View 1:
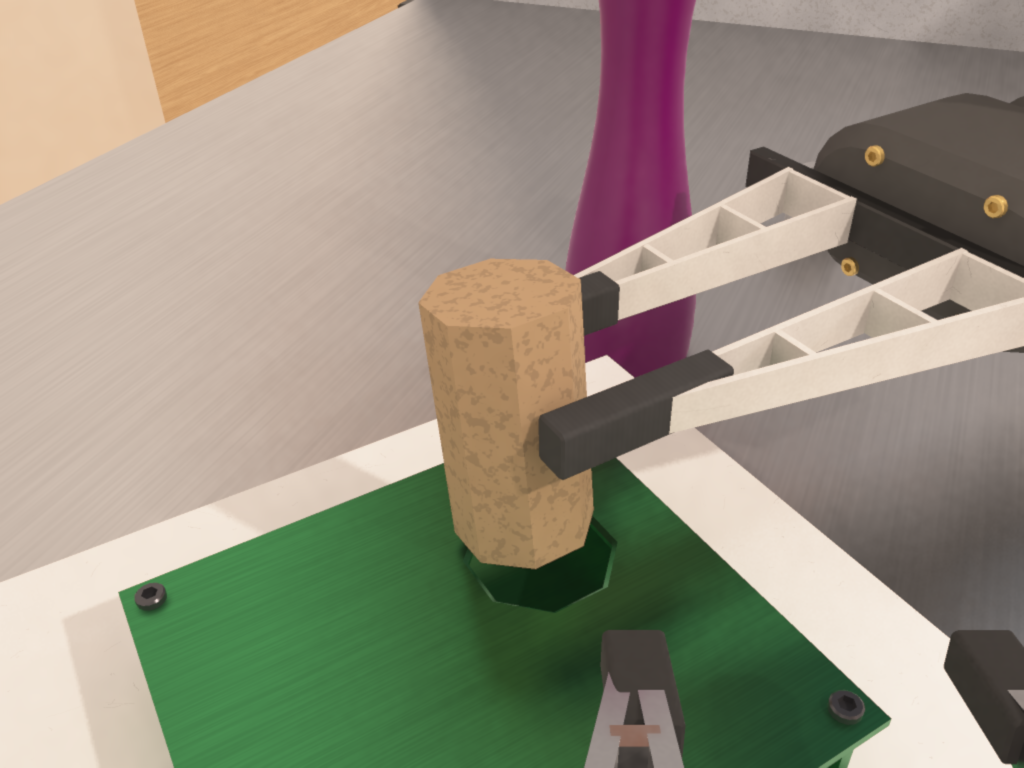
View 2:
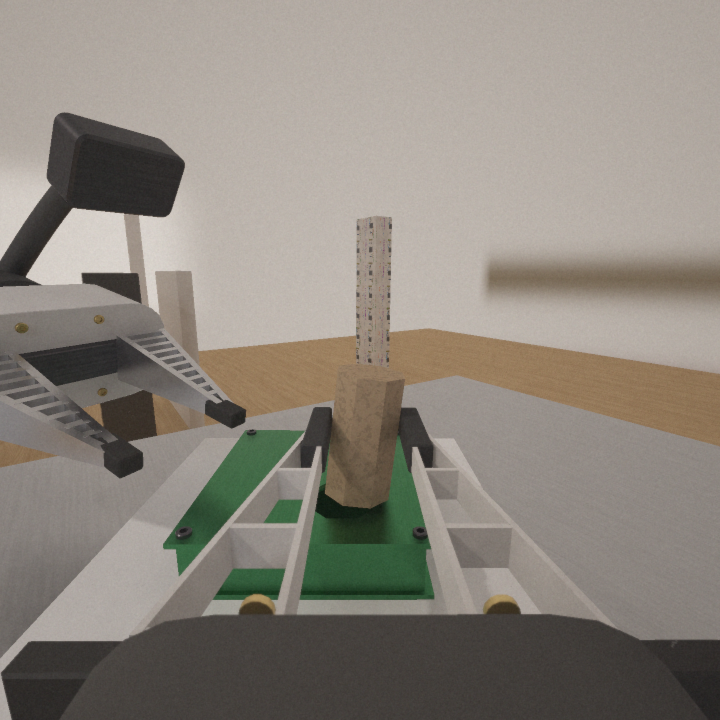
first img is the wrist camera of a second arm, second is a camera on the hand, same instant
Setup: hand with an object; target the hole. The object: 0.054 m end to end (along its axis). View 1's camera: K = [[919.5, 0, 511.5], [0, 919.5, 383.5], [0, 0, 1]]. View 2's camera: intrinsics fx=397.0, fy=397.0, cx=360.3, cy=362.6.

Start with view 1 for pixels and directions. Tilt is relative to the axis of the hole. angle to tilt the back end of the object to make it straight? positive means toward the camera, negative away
+5°
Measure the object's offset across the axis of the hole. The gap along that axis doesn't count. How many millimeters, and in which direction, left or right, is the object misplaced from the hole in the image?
3.4 mm, left
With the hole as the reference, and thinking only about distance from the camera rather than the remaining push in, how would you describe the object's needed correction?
Closer to the camera
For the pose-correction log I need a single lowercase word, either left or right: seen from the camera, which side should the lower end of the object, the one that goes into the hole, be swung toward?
left
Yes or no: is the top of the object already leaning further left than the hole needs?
yes
